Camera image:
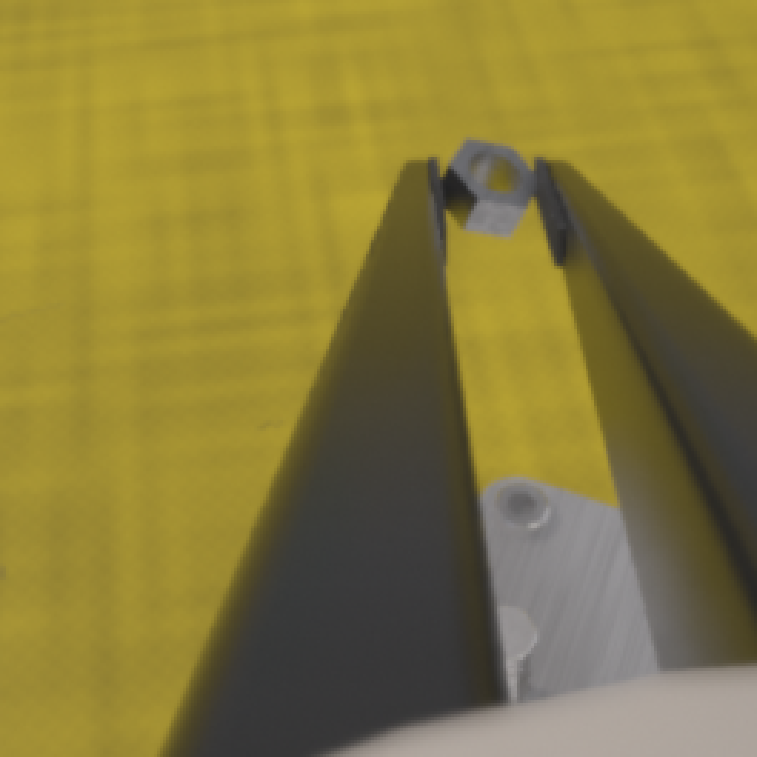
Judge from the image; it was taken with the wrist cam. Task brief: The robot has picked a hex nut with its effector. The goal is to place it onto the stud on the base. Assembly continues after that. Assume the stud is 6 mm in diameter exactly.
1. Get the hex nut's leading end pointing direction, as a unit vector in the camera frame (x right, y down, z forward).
[-0.32, 0.73, 0.60]
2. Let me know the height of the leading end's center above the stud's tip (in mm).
19.5 mm
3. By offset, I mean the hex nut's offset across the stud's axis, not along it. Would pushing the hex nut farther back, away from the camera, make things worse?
Yes
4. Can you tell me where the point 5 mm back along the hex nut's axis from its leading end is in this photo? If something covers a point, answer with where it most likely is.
[495, 173]
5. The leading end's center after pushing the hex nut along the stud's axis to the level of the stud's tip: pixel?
[471, 322]
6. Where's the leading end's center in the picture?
[479, 204]
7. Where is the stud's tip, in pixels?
[506, 631]
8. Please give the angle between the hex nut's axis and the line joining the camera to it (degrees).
51°
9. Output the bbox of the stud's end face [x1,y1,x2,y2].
[477, 604, 536, 658]
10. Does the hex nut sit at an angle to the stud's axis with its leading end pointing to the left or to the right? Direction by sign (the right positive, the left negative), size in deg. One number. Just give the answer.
-18
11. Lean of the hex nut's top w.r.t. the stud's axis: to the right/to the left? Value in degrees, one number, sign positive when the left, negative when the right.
-18
